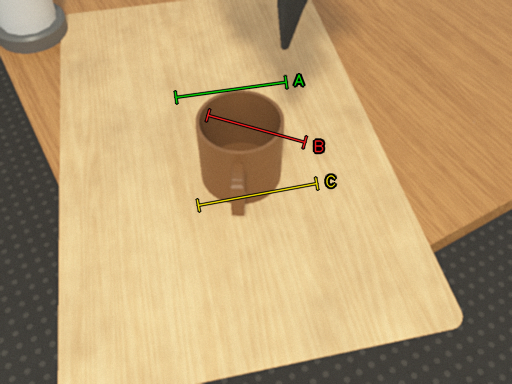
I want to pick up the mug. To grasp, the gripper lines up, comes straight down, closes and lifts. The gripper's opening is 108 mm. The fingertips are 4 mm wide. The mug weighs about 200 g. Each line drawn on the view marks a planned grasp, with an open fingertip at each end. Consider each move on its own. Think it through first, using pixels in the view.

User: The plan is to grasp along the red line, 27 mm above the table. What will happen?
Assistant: Open fingertips: (208, 115) and (304, 142)
Way in: clear.
The fingers overlap it by 49 mm from their tips.
They meet a corner or a slope.
That's too steep for friction to hold.
Answer: It slips out as the fingers close.

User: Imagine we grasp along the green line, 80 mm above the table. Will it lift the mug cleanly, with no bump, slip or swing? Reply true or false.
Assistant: Open fingertips: (176, 97) and (286, 82)
Way in: clear.
Between the pads: nothing. They close 4 mm short of it.
Answer: false
